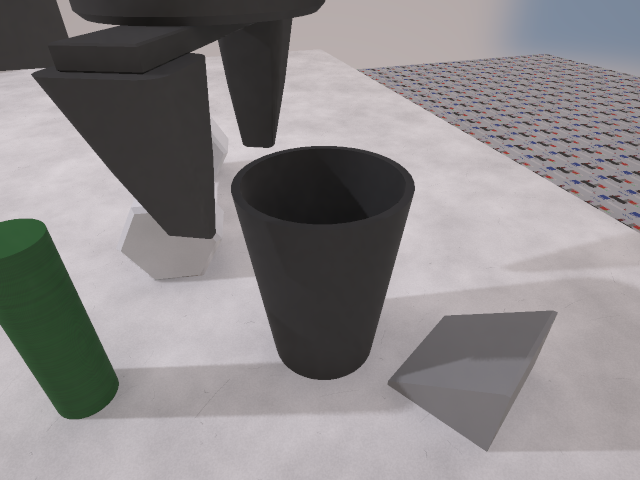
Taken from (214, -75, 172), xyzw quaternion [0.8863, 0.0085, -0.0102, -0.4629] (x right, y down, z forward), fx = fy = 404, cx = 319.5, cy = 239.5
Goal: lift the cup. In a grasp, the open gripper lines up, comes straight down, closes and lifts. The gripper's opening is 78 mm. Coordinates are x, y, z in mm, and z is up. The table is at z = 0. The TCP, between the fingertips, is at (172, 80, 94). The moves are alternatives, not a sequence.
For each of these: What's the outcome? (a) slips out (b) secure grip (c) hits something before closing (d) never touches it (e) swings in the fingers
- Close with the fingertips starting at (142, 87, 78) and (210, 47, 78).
c
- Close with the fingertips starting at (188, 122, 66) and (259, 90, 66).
a
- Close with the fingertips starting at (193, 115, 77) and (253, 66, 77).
b
